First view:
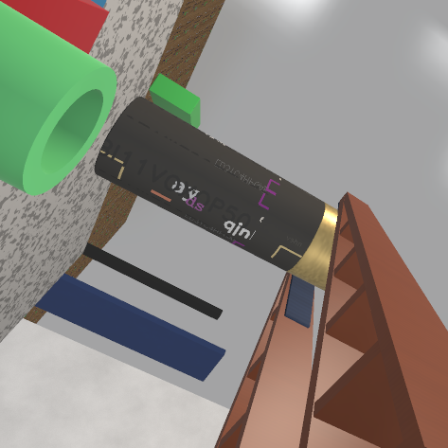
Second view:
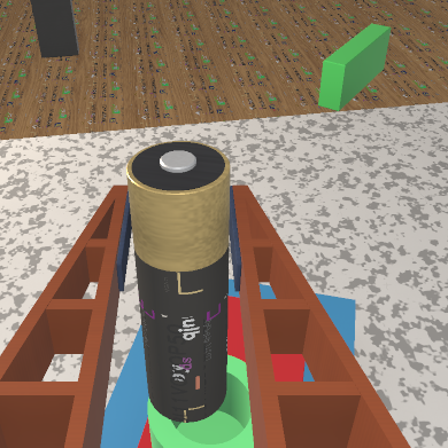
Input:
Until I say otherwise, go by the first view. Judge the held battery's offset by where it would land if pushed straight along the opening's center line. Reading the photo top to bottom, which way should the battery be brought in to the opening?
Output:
Toward the bottom
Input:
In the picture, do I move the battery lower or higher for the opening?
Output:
Move it lower in the picture.
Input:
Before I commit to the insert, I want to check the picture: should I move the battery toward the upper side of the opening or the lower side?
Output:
Move it toward the lower side in the picture.
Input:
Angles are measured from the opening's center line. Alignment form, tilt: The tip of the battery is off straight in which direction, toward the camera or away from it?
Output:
The tip is off straight by 3° toward the camera.
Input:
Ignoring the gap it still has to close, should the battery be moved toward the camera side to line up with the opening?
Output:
No
